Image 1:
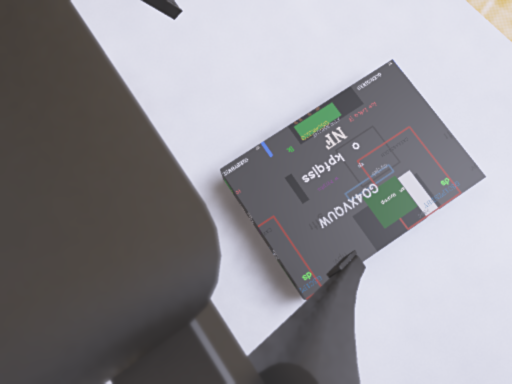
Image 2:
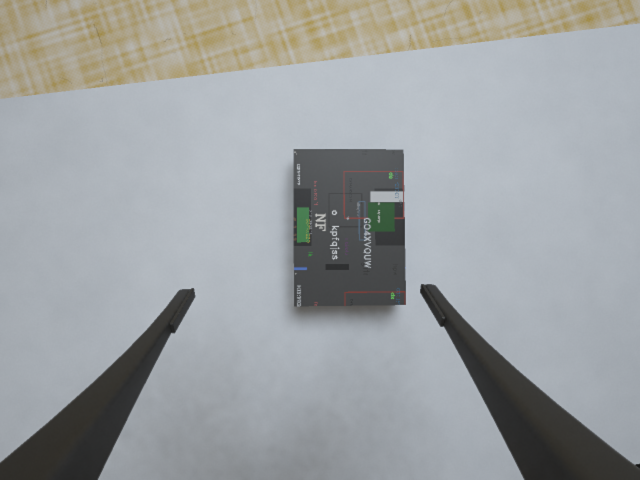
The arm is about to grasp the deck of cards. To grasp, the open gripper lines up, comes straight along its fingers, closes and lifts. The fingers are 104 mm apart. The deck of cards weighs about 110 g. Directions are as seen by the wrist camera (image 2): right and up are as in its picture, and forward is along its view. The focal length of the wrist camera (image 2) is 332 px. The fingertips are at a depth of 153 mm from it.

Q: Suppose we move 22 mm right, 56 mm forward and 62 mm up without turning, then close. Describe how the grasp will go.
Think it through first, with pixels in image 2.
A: Open fingertips: (264, 178) and (428, 177)
Their height above the table: 18 mm
Way in: clear.
The fingers overlap it by 2 mm from their tips.
Width at the pads: 68 mm
Once gripped, the pads press on it head-on.
Weight: about 110 g
Center of mass: (347, 227)
The pads can hold that.
Answer: It's held firmly, and lifts cleanly.

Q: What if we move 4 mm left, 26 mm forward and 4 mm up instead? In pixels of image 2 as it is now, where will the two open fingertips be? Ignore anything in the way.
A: (205, 277) and (397, 274)

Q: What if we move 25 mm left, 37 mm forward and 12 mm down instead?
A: (176, 302) and (358, 298)
